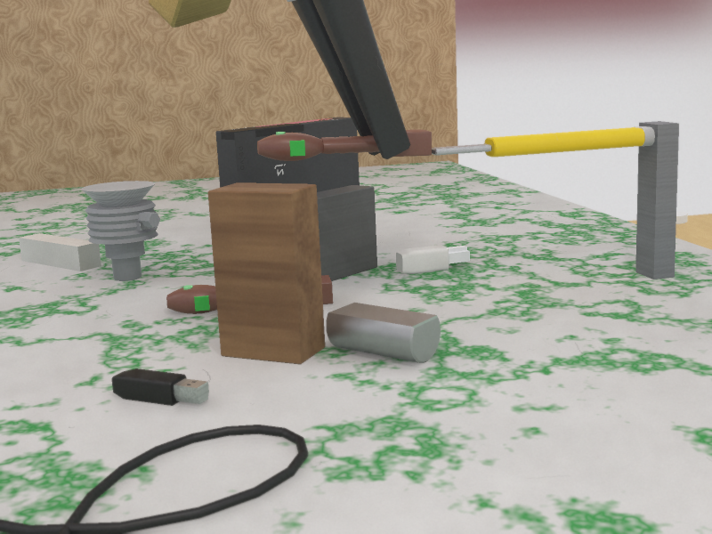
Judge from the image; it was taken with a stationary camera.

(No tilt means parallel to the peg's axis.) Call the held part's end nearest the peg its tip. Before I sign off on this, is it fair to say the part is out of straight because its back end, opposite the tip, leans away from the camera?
Yes
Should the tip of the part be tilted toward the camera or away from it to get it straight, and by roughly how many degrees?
Away from the camera, 3°
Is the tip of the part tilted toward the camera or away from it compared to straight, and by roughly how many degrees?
Toward the camera, 3°
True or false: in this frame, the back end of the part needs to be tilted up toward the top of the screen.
False
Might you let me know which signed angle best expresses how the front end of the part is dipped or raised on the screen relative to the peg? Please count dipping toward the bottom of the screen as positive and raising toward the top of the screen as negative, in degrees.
+2°
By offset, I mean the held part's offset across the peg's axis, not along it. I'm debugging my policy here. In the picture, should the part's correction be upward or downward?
Downward
